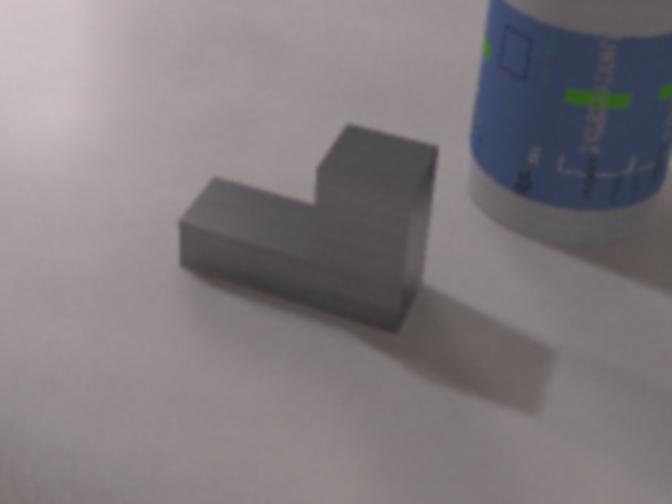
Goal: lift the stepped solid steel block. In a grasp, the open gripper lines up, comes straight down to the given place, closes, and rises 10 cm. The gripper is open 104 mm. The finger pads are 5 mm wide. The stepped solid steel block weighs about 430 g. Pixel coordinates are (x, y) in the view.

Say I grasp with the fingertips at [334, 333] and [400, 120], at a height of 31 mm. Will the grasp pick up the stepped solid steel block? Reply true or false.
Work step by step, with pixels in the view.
Way in: clear.
The fingers overlap it by 19 mm from their tips.
Width at the pads: 26 mm
Once gripped, the pads press on it about 5° from head-on.
Weight: about 430 g
Center of mass: [330, 232], 12 mm horizontally from the middle of where it's gripped
The pads can hold that.
Answer: true
